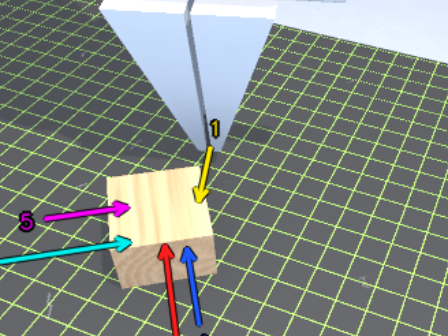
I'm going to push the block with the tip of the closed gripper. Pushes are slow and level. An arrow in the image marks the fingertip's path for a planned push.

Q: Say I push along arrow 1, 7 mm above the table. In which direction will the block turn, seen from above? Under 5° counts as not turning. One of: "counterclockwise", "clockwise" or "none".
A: clockwise

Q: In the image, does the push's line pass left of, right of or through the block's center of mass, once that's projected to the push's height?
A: Right of it

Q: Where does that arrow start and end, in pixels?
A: From (210, 148) to (198, 200)
